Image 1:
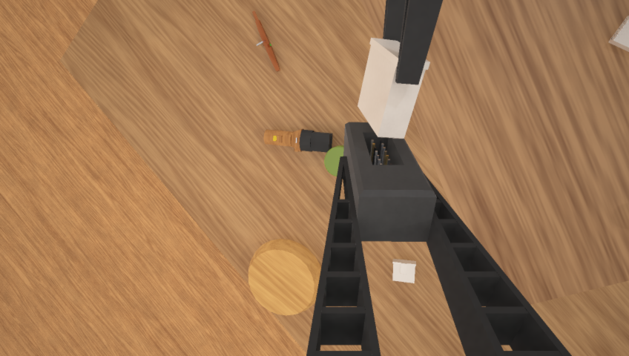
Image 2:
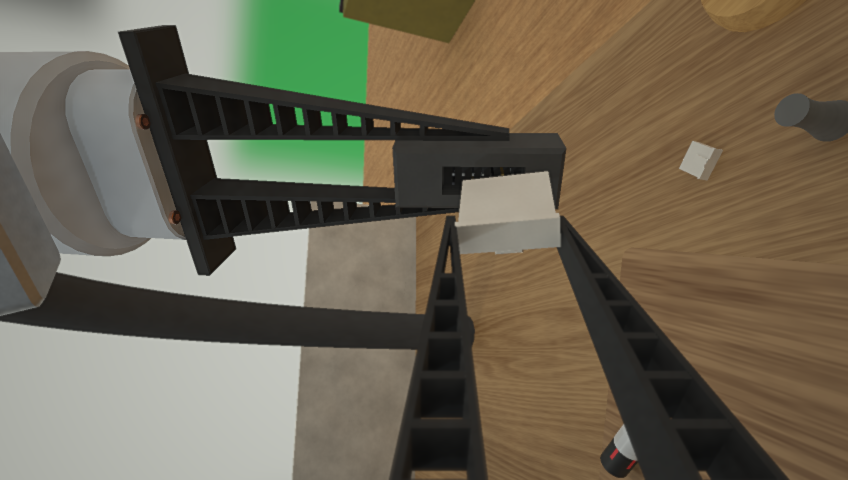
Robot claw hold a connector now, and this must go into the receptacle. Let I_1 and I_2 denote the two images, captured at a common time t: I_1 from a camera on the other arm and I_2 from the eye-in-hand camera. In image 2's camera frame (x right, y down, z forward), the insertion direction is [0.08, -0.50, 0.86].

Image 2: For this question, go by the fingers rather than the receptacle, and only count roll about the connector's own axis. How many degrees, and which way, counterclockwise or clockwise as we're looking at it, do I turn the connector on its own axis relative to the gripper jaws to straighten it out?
11 degrees clockwise

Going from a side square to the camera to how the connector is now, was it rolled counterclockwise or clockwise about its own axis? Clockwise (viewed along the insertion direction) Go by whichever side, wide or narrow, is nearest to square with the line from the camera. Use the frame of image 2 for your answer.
counterclockwise

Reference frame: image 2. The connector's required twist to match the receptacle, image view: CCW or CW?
CW

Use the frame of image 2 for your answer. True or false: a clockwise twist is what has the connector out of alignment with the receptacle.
False

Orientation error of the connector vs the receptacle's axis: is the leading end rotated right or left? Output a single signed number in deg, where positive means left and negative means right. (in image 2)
-4

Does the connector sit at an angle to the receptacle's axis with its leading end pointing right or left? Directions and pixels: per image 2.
right

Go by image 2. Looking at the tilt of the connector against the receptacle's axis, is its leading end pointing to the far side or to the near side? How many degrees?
near side, 7°

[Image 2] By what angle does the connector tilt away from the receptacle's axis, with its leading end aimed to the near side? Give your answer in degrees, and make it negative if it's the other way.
7
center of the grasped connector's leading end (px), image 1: (378, 121)
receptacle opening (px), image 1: (381, 147)
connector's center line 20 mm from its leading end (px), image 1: (394, 60)
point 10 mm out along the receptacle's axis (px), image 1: (384, 117)
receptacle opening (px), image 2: (482, 181)
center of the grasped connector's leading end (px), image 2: (505, 188)
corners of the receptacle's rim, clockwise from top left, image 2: (442, 166), (525, 167), (522, 195), (442, 194)
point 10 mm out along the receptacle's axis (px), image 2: (484, 194)
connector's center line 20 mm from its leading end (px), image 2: (507, 228)
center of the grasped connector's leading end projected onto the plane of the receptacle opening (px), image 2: (504, 180)
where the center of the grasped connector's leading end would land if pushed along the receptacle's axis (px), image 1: (376, 139)
